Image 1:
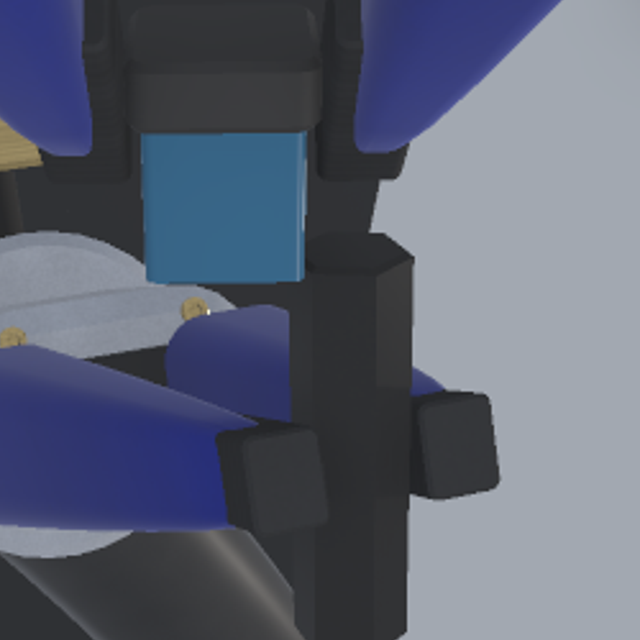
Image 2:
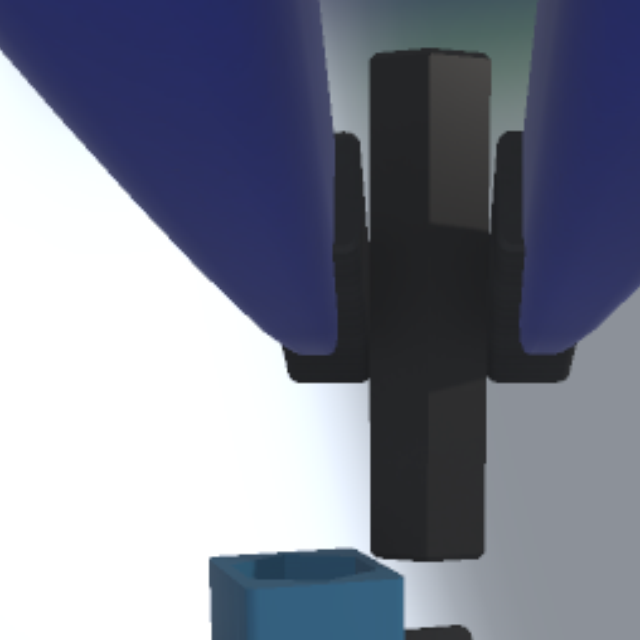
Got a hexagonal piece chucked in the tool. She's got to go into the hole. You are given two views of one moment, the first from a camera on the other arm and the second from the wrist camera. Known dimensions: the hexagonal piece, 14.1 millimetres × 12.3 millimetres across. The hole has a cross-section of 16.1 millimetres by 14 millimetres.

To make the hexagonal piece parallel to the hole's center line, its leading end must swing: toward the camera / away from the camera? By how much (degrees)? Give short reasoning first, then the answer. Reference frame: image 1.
Leading end at (350, 249)
50 mm back along its center line: (349, 625)
If it were straight, that would be at (339, 615)
The difference has a component of 10.4 px toward the camera
At about 4.67 px/mm, that's 10.4 / 4.67 = 2.2 mm
Its back end leans asin(2.2 / 50) = 3° that way, so its leading end points away from the camera
Answer: toward, 3°
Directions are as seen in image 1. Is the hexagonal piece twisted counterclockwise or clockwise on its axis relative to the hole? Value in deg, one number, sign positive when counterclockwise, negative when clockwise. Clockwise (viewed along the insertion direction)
-20
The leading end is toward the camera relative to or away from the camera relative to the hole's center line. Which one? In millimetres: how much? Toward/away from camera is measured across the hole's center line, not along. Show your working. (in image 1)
Image 1: leading end at (350, 249), hole at (224, 246)
Image 2: leading end at (427, 554), hole at (303, 567)
Let g be the gap along the axis, d the offset away from image 1's camera, and s the offset to the right in image 1
s ≈ 14.0 mm
In image 1 it looks 0.4 mm out along the axis: 0.92 g - 0.4 d + 0.02 s = 0.4
In image 2 it looks 13.5 mm across the axis (right is positive): 0.3 d + 0.95 s = 13.5
Solving: g = 0.4 mm, d = 0.7 mm
Answer: away, 0.7 mm
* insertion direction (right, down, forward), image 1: [-0.01, -0.85, -0.53]
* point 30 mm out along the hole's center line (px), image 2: (297, 276)
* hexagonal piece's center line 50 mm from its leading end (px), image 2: (430, 69)
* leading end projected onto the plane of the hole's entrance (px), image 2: (427, 558)
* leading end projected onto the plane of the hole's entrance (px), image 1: (350, 245)
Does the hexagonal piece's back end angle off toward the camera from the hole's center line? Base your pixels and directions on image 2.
no
